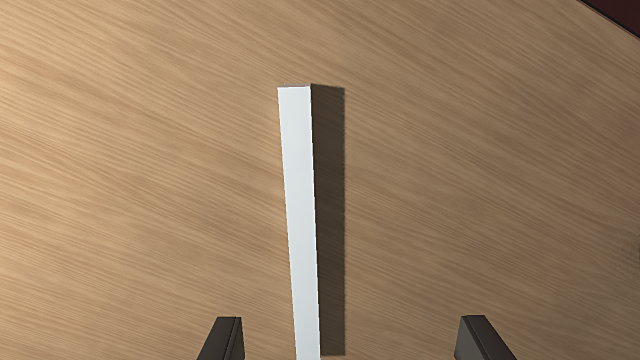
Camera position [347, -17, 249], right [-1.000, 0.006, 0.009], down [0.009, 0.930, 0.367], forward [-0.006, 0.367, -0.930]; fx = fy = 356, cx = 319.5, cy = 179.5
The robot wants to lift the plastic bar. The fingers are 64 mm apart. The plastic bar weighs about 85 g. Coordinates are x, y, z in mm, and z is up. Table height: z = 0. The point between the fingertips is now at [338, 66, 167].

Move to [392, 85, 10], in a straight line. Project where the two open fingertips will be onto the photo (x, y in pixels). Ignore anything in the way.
[212, 191] and [300, 191]

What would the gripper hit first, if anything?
The plastic bar

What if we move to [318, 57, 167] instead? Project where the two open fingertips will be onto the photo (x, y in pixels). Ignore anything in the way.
[307, 312] and [527, 311]

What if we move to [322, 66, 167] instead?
[296, 336] and [509, 335]

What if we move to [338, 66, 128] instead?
[262, 261] and [421, 260]

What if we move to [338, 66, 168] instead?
[242, 339] and [458, 338]
